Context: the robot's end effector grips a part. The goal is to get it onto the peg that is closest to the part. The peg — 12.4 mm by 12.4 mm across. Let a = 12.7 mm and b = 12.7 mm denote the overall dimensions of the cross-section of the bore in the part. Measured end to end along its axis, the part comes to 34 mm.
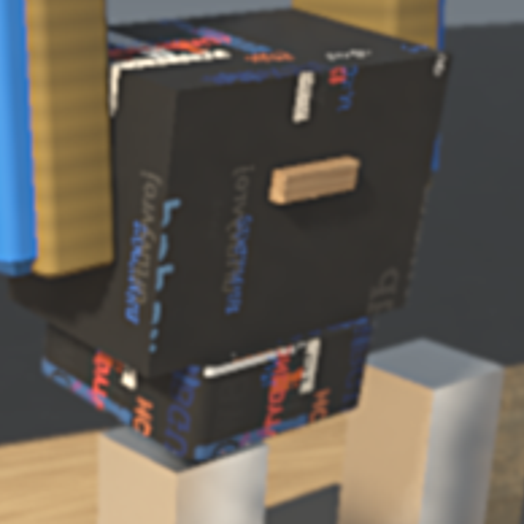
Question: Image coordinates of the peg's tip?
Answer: [183, 439]
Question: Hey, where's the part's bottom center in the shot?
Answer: [199, 389]
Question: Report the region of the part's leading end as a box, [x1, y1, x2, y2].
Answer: [35, 325, 366, 466]
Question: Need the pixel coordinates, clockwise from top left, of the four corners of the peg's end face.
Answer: [99, 433], [189, 407], [268, 444], [176, 474]
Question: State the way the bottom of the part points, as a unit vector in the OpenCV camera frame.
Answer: [-0.07, 0.88, 0.47]
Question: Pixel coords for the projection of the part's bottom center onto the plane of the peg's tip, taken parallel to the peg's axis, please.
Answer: [197, 445]
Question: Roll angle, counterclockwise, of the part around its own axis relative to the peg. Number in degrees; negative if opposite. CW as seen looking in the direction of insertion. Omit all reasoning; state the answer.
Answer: 1
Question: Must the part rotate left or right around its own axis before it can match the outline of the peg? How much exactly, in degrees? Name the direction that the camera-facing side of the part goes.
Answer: 1° left
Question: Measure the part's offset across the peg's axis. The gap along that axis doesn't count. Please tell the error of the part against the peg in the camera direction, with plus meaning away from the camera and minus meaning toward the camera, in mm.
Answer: -1 mm
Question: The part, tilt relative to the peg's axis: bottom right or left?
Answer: Left
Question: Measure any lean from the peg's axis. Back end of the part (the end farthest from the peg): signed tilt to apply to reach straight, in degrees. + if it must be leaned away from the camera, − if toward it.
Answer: 4°
